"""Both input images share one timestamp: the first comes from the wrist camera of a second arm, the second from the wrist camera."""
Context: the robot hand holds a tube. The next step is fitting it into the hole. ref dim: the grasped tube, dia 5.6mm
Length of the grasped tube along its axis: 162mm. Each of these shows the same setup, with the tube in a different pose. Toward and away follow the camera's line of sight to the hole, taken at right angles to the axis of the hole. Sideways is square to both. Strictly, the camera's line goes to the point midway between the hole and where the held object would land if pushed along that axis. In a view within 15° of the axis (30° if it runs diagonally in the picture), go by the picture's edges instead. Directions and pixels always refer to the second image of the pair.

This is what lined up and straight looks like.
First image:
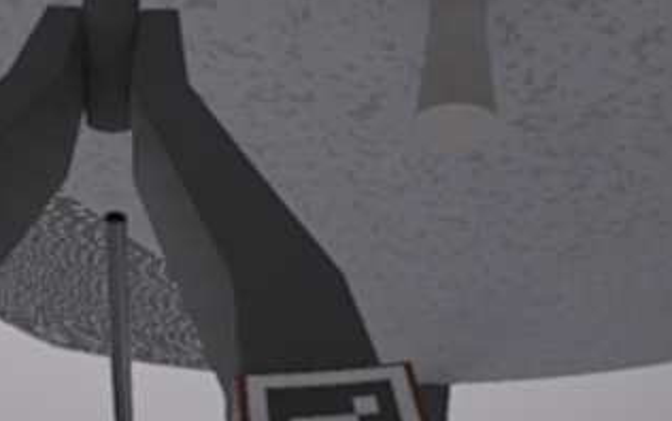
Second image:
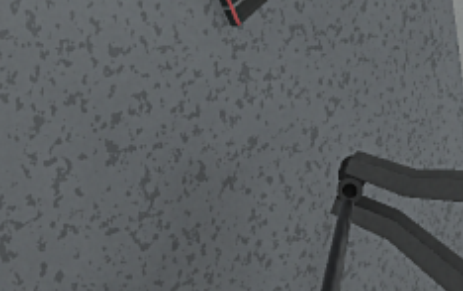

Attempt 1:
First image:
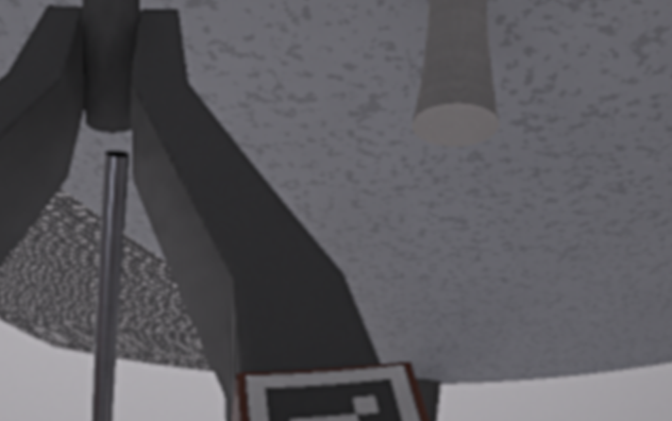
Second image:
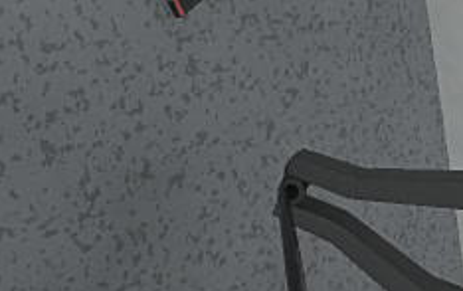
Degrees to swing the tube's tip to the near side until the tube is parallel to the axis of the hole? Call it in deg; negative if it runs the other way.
5
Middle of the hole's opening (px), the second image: x=291, y=192
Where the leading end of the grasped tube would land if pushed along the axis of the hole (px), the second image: x=286, y=191

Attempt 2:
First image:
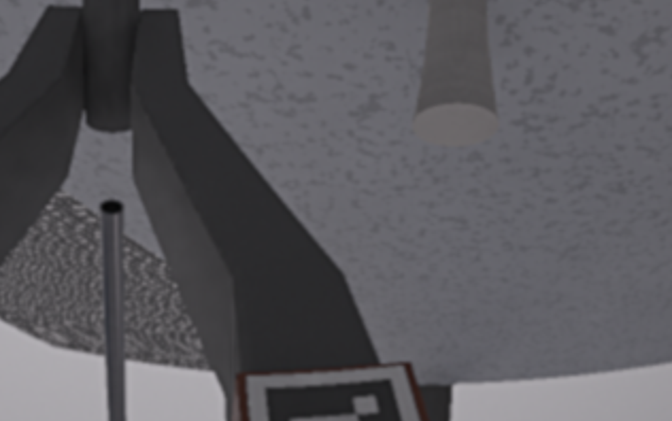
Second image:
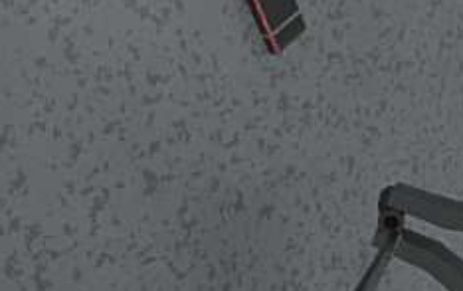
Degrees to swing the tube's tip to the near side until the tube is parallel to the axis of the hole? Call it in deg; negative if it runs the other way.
3
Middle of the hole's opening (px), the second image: x=391, y=222
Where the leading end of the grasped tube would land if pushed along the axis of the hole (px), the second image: x=396, y=223

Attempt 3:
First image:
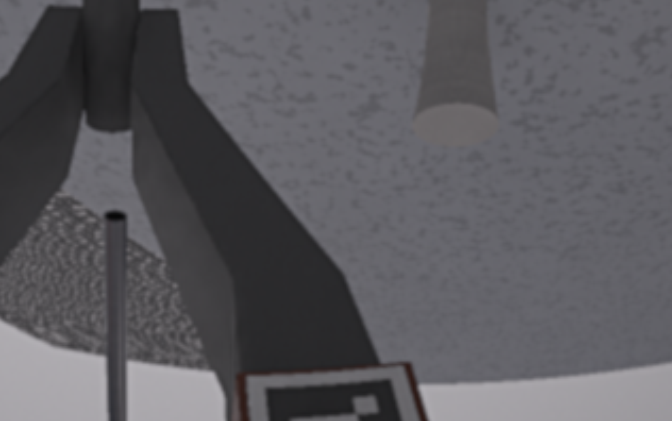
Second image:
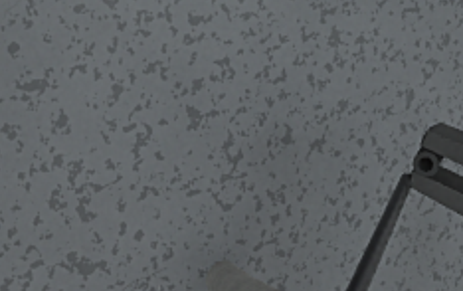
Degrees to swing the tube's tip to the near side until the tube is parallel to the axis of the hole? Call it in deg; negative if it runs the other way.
1
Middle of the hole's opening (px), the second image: x=425, y=164
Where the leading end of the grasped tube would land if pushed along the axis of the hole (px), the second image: x=417, y=160

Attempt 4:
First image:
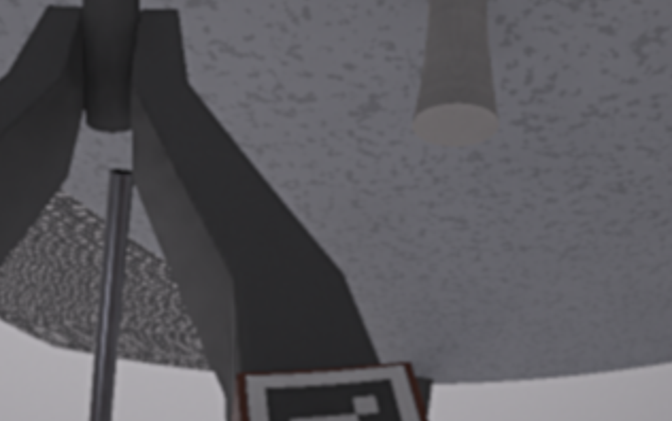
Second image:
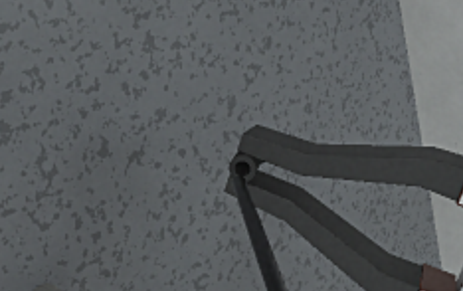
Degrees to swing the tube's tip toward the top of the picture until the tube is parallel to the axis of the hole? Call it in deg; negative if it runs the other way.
-1
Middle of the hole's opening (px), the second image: x=242, y=168
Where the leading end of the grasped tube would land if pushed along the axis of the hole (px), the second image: x=244, y=174

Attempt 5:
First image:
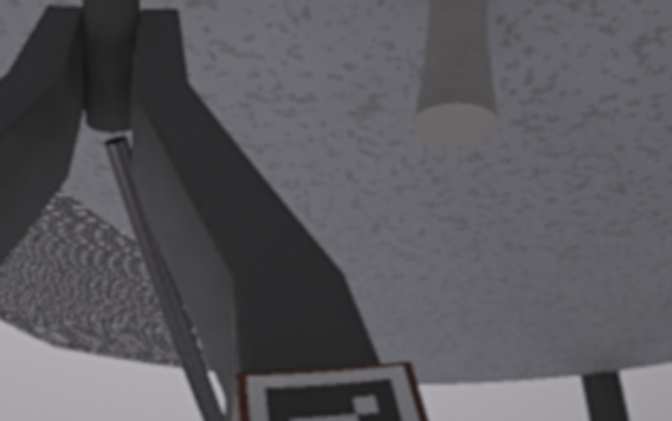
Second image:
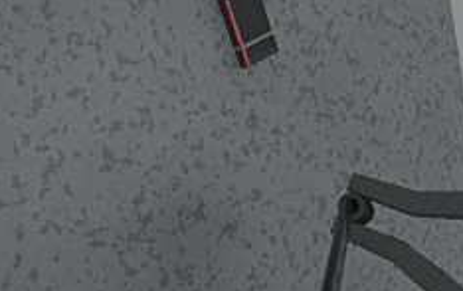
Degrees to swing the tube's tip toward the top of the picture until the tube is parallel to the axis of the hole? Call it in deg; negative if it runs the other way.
-18
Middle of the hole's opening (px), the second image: x=351, y=206
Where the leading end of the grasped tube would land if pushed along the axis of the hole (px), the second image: x=348, y=205
